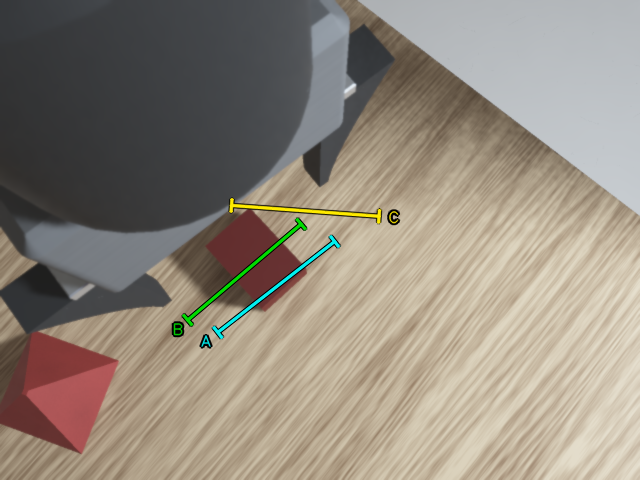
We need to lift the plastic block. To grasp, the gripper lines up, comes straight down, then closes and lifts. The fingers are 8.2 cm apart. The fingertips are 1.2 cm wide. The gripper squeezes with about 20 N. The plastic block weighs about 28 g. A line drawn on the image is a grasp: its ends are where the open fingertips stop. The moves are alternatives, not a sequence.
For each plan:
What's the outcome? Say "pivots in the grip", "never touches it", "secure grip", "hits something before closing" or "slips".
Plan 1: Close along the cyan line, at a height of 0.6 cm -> secure grip
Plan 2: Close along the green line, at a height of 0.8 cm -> secure grip
